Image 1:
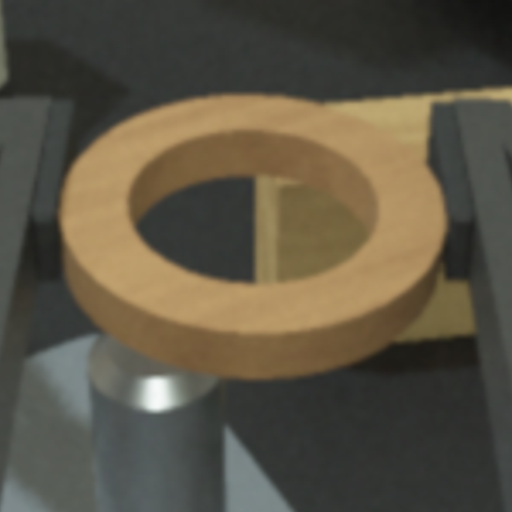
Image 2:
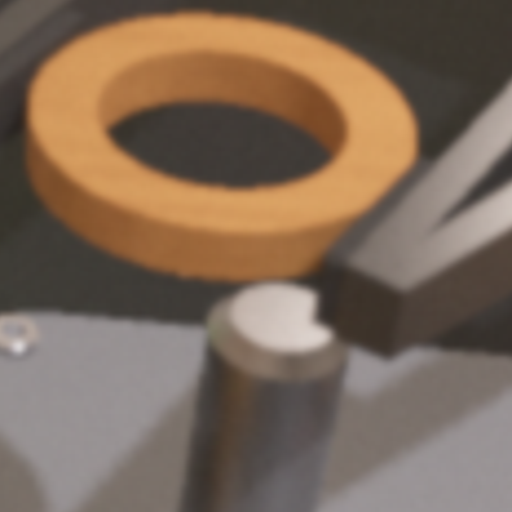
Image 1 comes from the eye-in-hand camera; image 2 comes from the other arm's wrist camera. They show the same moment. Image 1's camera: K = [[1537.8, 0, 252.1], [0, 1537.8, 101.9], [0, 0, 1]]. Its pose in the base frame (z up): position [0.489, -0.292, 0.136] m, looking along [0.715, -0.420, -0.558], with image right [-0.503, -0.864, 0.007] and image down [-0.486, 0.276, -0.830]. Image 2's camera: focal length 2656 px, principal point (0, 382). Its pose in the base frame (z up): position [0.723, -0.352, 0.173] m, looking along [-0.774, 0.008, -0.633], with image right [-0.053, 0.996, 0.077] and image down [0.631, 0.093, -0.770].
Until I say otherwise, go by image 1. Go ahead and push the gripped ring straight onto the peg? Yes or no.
No. Move the gripped ring 7.3 mm to the left. Then slide it straight on.
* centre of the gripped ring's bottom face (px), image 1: (251, 248)
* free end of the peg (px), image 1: (155, 344)
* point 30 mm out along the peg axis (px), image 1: (143, 6)
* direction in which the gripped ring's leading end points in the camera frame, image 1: [-0.03, 0.83, 0.56]
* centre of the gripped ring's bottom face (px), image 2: (215, 168)
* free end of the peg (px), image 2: (282, 317)
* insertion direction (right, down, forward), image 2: [-0.08, 0.77, 0.63]
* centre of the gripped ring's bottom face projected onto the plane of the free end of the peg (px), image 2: (199, 276)
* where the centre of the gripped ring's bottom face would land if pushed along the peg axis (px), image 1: (250, 347)
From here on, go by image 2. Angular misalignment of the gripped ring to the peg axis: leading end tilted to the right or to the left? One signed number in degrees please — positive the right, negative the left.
+1
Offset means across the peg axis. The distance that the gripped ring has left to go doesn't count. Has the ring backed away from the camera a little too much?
Yes
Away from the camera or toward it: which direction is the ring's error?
Away from the camera.
